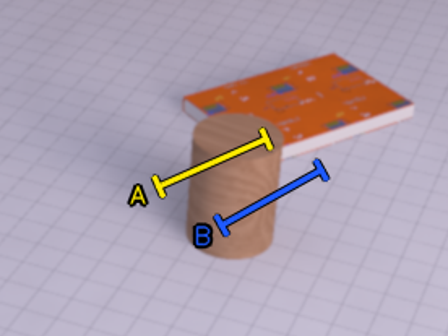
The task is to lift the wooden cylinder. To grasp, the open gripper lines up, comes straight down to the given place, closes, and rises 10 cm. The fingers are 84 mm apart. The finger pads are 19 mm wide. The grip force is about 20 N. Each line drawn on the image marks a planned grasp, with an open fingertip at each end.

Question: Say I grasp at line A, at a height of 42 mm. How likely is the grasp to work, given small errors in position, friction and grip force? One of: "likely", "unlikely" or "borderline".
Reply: likely
